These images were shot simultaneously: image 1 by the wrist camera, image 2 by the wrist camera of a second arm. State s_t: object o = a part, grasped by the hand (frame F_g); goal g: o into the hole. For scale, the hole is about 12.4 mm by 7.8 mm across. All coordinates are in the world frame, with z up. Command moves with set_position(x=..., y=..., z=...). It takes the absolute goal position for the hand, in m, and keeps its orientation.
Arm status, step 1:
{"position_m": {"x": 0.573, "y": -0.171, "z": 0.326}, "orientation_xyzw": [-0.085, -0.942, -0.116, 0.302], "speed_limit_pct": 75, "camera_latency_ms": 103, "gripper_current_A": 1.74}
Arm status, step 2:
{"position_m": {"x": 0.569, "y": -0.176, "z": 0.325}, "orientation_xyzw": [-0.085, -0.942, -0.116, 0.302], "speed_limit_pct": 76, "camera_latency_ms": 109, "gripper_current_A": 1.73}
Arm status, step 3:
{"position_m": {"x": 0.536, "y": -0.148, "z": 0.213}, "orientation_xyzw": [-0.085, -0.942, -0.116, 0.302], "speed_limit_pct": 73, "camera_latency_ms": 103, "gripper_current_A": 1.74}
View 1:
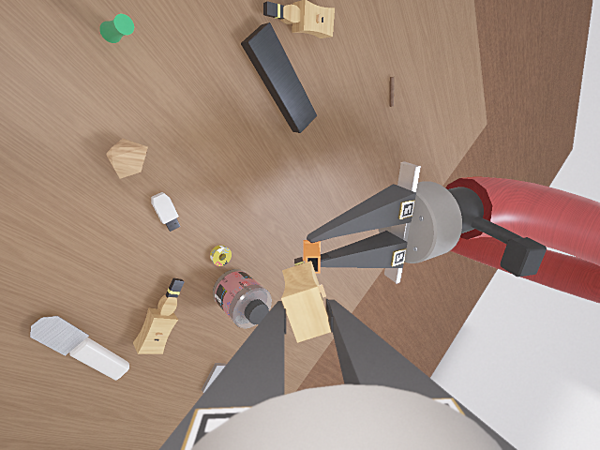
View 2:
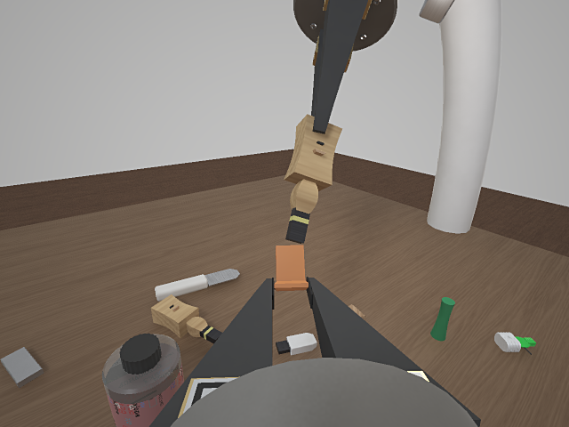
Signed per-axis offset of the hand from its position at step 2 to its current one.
{"x": -0.033, "y": 0.028, "z": -0.112}

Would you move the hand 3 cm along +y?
set_position(x=0.536, y=-0.118, z=0.213)
